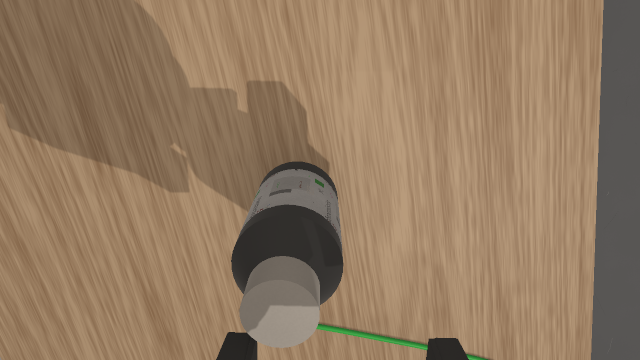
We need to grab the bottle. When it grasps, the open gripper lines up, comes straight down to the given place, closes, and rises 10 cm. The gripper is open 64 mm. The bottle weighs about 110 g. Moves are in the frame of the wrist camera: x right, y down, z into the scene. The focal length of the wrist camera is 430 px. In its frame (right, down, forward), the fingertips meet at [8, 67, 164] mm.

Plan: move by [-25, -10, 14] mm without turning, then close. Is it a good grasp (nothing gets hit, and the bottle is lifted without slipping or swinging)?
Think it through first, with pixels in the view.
Open fingertips: [202, 315] and [357, 319]
Their height above the table: 87 mm
Way in: clear.
The fingers overlap it by 23 mm from their tips.
They meet a corner or a slope.
That's too steep for friction to hold.
Answer: No
